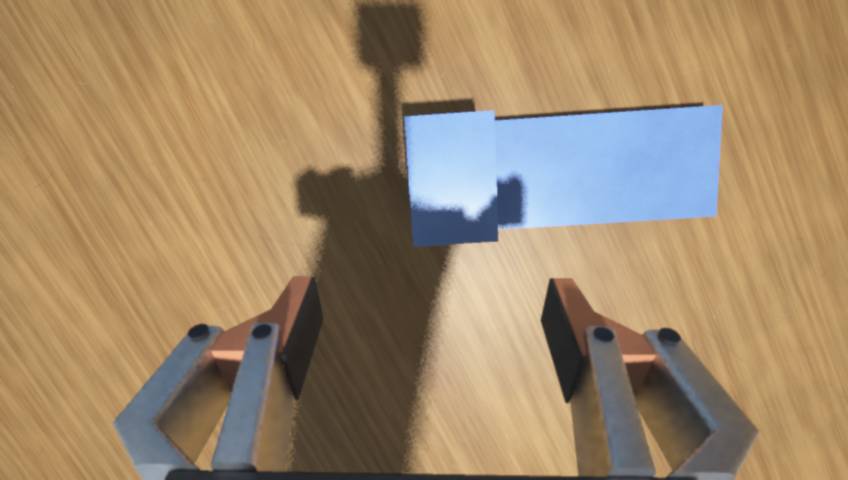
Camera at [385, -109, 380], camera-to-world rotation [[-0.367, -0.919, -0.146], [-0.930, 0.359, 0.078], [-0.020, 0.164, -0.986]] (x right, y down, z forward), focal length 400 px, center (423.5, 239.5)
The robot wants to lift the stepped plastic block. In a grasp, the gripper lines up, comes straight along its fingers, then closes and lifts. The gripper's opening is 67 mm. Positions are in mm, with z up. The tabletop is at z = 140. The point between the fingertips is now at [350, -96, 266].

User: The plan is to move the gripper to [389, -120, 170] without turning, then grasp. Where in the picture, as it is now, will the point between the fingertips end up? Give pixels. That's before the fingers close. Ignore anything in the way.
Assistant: [448, 157]

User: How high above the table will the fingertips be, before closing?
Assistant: 30 mm

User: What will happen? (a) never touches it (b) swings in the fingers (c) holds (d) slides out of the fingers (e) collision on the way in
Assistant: c

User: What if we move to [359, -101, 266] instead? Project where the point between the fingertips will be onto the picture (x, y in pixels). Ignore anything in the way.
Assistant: [437, 264]

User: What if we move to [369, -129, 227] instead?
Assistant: [494, 192]
